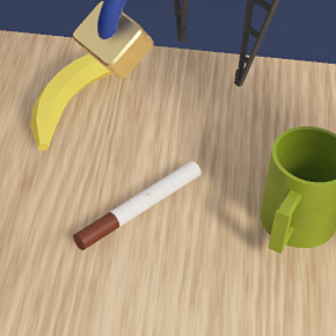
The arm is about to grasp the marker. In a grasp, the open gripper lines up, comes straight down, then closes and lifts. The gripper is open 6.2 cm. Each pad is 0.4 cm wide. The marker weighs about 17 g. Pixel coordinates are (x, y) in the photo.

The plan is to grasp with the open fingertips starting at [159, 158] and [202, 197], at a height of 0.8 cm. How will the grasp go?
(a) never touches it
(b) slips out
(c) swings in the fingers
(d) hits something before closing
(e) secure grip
e
